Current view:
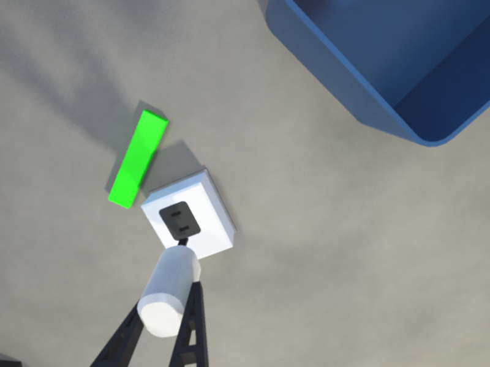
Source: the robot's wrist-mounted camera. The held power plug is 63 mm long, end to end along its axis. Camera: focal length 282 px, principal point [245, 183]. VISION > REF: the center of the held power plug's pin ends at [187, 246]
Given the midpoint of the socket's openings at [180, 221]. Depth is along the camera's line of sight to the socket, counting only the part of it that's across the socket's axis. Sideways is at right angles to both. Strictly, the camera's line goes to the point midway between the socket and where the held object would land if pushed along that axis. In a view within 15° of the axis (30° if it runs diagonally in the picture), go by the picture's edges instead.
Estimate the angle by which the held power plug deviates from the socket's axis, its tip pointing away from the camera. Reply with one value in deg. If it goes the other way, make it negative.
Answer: -1
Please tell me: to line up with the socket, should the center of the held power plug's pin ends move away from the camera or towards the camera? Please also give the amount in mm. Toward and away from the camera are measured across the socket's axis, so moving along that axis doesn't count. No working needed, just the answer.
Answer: towards, 10 mm
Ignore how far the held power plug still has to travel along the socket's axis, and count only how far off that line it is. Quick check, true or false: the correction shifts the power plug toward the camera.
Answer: True
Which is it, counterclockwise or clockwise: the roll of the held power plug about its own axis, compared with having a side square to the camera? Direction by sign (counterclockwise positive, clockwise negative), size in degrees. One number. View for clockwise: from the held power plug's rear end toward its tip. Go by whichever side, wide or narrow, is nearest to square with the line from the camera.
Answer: 33
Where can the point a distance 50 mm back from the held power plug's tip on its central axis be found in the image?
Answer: [168, 300]
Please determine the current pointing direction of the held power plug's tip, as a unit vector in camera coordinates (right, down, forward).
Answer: [0.01, -0.36, 0.93]
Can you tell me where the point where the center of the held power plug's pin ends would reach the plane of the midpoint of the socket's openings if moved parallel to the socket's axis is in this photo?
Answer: [190, 238]
